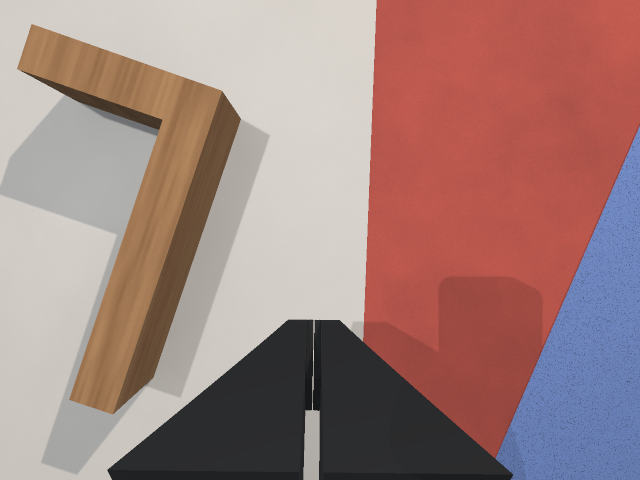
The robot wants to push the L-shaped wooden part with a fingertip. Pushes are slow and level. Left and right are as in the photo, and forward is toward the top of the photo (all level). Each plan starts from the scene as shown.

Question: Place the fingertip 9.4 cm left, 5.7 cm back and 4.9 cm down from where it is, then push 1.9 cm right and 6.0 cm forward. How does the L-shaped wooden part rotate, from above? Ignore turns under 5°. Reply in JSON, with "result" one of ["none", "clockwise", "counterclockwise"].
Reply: {"result": "none"}

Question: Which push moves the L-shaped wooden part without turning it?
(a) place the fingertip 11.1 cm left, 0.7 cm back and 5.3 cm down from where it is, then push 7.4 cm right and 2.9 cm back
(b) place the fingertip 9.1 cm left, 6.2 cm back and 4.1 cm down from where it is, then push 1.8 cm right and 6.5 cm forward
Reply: (b)
